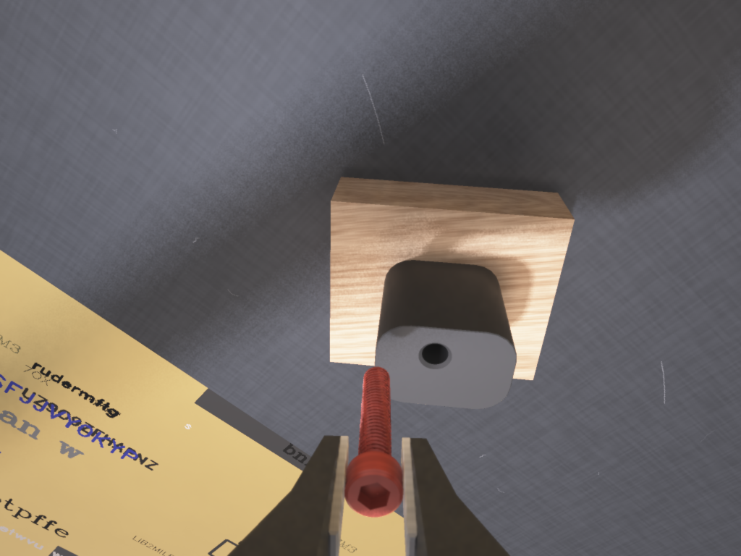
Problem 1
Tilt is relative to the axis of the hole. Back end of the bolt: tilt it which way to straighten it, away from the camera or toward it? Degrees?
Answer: Away from the camera, 12°

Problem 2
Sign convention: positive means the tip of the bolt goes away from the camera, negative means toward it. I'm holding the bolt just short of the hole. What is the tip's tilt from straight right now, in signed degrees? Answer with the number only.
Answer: 12

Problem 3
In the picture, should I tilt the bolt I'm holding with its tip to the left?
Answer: No

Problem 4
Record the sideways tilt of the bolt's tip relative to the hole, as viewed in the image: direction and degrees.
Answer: Left, 4°

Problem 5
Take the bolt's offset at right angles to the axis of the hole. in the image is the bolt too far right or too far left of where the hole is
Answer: too far left

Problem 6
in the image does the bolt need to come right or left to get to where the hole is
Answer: right

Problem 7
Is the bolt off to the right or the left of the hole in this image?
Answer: The left

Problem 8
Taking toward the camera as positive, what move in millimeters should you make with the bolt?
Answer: -8 mm
